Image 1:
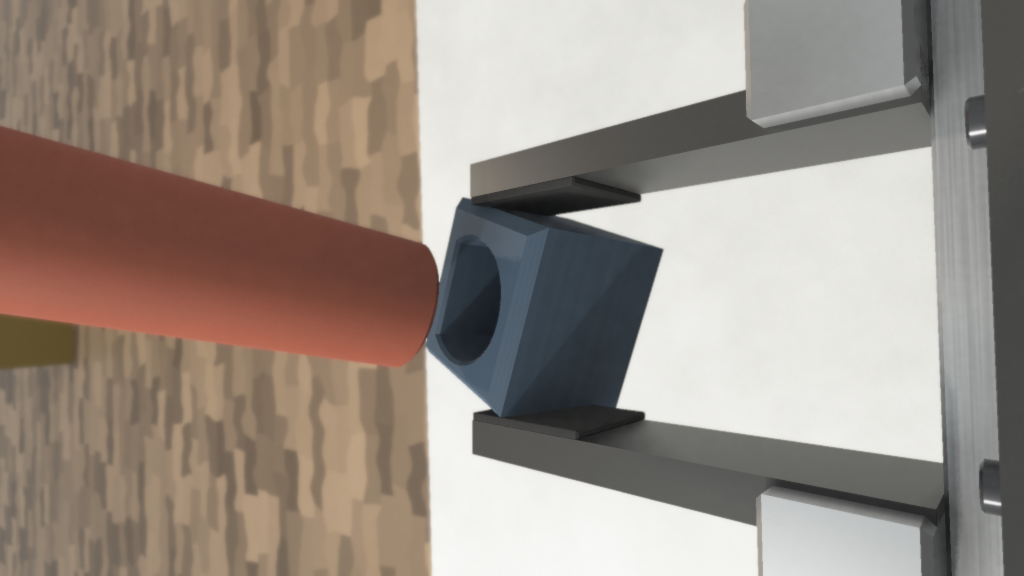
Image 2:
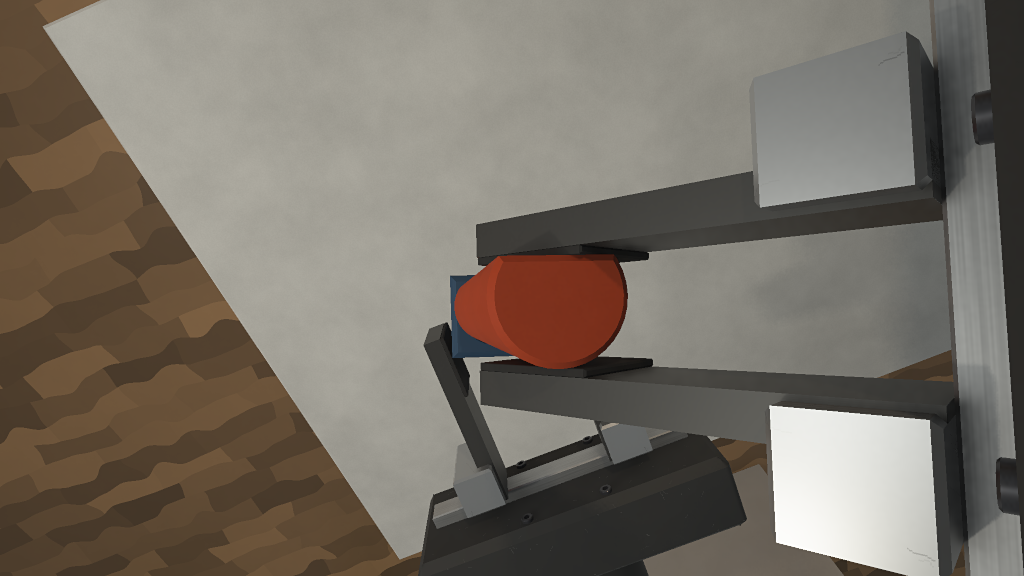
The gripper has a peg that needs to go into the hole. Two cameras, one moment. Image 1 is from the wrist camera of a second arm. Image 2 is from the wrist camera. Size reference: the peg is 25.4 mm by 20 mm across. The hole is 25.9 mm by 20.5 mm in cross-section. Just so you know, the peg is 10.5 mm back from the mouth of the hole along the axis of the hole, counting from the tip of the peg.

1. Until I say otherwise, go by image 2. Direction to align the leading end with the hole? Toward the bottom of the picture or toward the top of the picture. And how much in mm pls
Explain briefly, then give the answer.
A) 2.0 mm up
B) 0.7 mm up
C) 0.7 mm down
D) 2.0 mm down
Leading end at [488, 306], hole at [495, 309]
Gap along the axis ≈ 10.5 mm
Pushed straight in, it lands at [488, 304]
Its miss has a component of 5.0 px toward the top of the picture
Scale that way ≈ 2.55 px/mm
Offset = 5.0 / 2.55 = 2.0 mm
Answer: D
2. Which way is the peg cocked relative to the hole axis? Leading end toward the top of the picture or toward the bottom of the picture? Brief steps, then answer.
Leading end at [488, 306]
50 mm back along its center line: [507, 303]
If it were straight, that would be at [488, 315]
The difference has a component of 12.1 px toward the top of the picture
At about 3.53 px/mm, that's 12.1 / 3.53 = 3.4 mm
Its rear end leans asin(3.4 / 50) = 4° that way, so its leading end points toward the bottom of the picture
Answer: down
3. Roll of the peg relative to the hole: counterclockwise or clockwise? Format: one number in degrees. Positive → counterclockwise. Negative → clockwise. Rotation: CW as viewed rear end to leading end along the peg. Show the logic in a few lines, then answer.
Across its leading end, its midline runs from [487, 282] to [489, 330]
Matched to the hole, that would run from [487, 282] to [489, 330]
So it's rolled about 0°
Answer: 0
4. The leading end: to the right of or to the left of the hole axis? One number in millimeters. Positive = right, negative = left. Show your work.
Leading end at [488, 306], hole at [495, 309]
Gap along the axis ≈ 10.5 mm
Pushed straight in, it lands at [488, 304]
Its miss has a component of 6.7 px left
Scale that way ≈ 2.56 px/mm
Offset = 6.7 / 2.56 = 2.6 mm
Answer: -2.6
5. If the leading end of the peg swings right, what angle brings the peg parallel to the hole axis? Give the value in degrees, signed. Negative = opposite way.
6
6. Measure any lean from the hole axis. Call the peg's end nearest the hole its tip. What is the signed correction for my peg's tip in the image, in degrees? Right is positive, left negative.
6°
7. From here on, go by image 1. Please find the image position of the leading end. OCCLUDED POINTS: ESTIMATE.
[411, 305]
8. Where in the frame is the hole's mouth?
[463, 299]
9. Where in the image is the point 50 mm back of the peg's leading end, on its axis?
[113, 243]
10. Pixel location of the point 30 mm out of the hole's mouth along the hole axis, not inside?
[318, 288]
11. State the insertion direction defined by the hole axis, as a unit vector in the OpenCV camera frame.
[0.80, 0.08, 0.59]
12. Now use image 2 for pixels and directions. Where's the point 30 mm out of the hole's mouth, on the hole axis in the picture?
[496, 315]
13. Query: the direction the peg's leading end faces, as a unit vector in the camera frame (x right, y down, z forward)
[-0.15, 0.05, 0.99]
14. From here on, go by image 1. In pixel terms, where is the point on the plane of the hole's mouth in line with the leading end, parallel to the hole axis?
[456, 308]
